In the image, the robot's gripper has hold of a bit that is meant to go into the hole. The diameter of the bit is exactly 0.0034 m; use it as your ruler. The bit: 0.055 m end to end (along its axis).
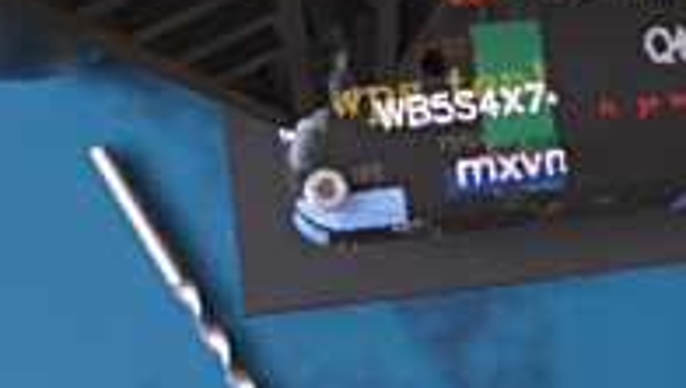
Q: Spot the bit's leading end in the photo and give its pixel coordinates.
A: [302, 158]

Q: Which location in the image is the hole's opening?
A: [434, 62]

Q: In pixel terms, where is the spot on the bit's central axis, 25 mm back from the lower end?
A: [315, 113]

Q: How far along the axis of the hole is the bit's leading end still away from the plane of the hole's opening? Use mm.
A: 17.5 mm

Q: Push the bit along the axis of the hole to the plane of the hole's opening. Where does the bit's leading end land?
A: [302, 184]

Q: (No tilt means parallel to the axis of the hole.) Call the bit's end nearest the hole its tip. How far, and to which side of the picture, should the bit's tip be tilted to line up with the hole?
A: 3.5° to the right

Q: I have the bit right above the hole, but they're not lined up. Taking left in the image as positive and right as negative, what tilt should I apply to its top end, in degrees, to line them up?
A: 3.5°

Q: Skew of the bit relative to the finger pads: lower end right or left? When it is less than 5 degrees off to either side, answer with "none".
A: none

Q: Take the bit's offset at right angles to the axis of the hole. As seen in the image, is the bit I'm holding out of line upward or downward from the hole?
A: downward
